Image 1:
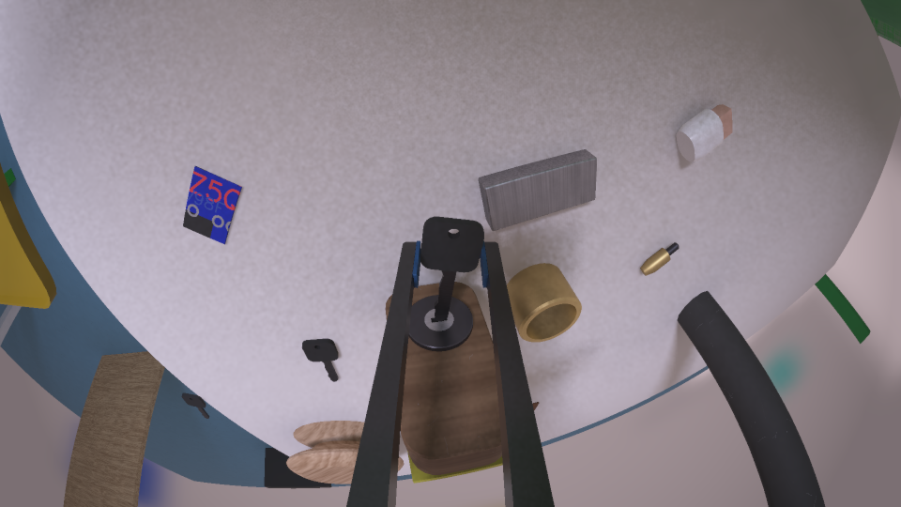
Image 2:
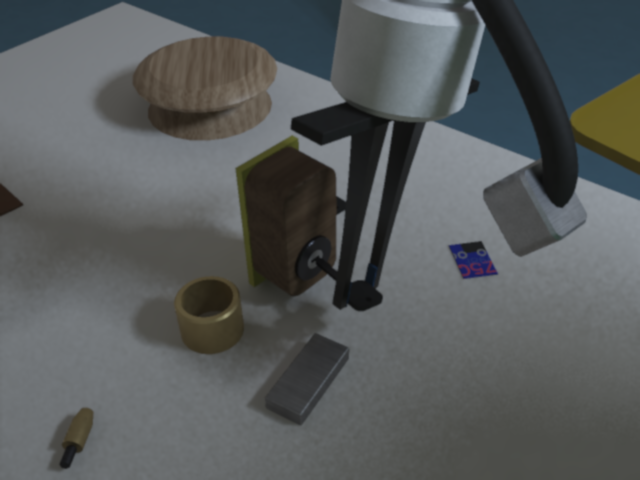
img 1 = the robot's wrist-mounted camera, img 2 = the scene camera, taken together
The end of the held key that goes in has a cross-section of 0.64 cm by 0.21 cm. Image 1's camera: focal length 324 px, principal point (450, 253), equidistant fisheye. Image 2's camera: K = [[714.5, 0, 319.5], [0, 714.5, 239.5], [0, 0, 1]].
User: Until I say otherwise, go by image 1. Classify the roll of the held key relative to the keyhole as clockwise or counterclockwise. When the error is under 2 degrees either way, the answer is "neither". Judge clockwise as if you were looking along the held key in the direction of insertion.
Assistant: Clockwise
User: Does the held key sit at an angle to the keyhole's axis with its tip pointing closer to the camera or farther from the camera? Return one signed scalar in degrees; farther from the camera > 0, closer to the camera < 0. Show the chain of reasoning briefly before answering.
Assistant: If it were straight, the held key would be seen about 38° from end-on
It's seen about 40° from end-on
Its tail end leans 40 - 38 = 2° farther from the camera, so its tip points closer to the camera
Answer: -2
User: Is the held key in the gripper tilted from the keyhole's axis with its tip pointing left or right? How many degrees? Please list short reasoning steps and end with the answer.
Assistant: Tip at (439, 319)
30 mm back along its center line: (448, 265)
If it were straight, that would be at (437, 266)
The difference has a component of 10.8 px right
At about 2.83 px/mm, that's 10.8 / 2.83 = 3.8 mm
Its tail end leans asin(3.8 / 30) = 7° that way, so its tip points left
Answer: Left, 7 degrees
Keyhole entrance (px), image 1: (439, 319)
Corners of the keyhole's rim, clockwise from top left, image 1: (430, 318), (446, 315), (447, 320), (431, 322)
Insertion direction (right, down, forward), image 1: [0.00, 0.76, 0.65]
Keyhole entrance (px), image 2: (315, 259)
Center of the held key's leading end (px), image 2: (316, 258)
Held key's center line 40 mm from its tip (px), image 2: (361, 296)
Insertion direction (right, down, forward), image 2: [-0.72, -0.45, 0.53]
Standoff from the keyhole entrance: 1.2 mm
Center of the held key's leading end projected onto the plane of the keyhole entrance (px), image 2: (315, 257)
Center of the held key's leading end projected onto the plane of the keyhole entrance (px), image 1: (439, 321)
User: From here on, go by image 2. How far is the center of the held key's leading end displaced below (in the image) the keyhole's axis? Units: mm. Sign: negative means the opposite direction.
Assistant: -0.7
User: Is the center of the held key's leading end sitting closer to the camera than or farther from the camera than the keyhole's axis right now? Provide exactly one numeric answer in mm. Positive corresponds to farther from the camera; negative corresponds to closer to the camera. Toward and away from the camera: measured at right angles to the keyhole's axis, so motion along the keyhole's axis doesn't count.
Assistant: -0.8
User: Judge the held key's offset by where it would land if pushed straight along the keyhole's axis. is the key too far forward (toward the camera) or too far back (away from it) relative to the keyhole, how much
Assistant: too far forward, 0.8 mm
